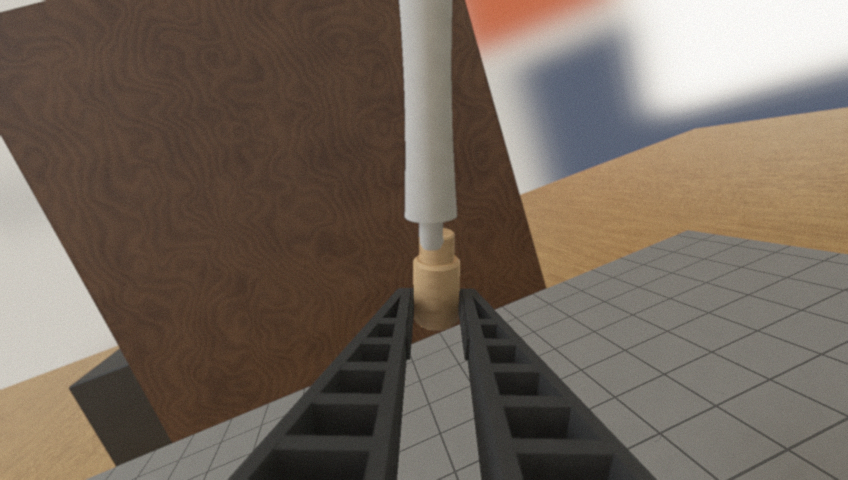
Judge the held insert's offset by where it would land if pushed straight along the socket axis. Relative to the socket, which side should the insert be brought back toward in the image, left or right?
Right

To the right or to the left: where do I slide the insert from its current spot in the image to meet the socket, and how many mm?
To the right, 1.0 mm

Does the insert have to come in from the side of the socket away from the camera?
No

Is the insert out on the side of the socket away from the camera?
No

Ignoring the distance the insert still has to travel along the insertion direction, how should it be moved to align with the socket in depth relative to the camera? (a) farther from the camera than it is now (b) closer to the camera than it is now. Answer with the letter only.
a

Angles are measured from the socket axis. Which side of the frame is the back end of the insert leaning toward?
Left

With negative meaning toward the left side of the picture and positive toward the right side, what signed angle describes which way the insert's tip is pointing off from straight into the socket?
+2°
